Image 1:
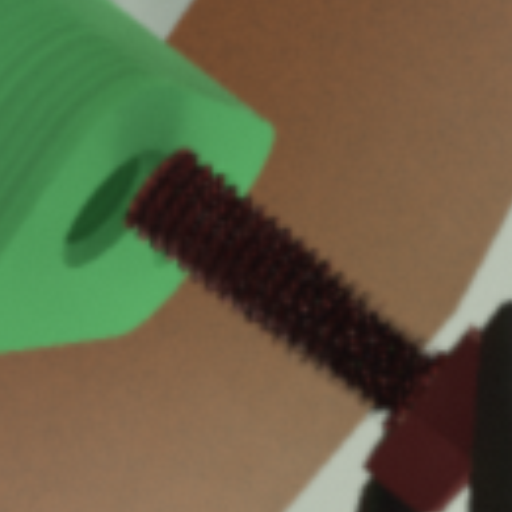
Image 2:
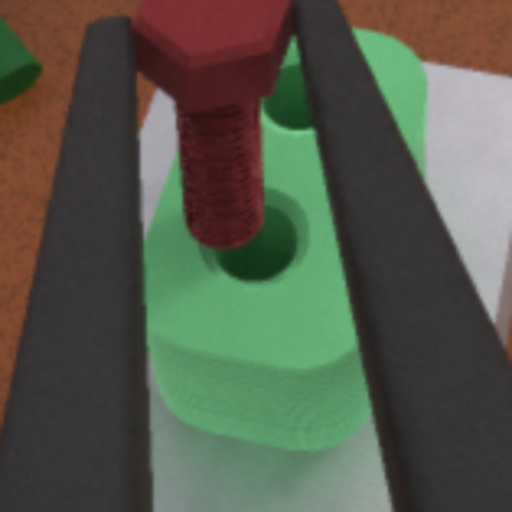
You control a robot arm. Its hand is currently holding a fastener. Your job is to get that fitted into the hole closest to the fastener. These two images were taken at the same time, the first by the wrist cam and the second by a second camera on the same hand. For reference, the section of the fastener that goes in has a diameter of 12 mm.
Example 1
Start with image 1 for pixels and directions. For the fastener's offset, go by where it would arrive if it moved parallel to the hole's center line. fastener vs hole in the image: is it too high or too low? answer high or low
high
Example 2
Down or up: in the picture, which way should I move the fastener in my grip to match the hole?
down
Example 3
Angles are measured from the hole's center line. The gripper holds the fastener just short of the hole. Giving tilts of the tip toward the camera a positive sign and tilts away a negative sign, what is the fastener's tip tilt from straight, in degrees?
+6.2°
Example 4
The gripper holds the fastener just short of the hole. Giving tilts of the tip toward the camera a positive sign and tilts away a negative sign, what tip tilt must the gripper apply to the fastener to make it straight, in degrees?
-6.2°
